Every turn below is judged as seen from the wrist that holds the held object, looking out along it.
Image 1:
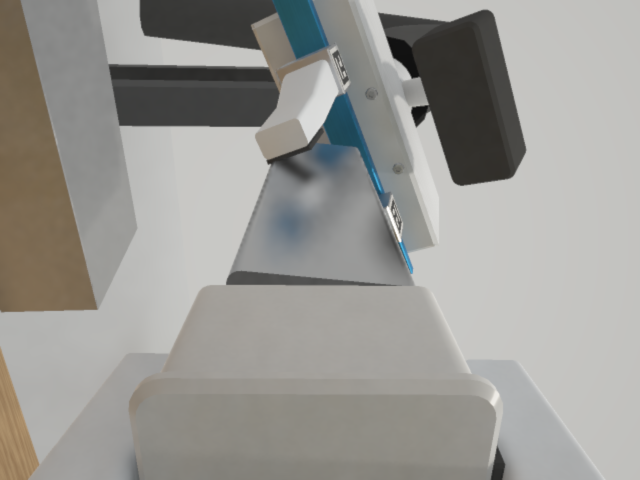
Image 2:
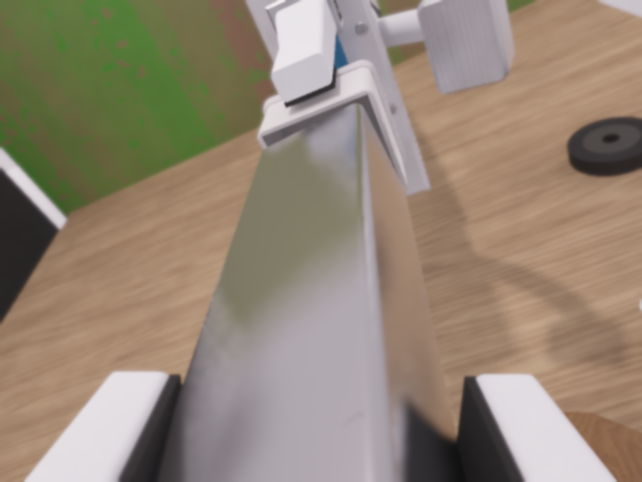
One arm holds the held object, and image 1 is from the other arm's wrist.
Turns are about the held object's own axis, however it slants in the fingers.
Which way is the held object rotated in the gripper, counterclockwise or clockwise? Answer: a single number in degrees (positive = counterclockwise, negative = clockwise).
29
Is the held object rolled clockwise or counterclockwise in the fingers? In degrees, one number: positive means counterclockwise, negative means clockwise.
29
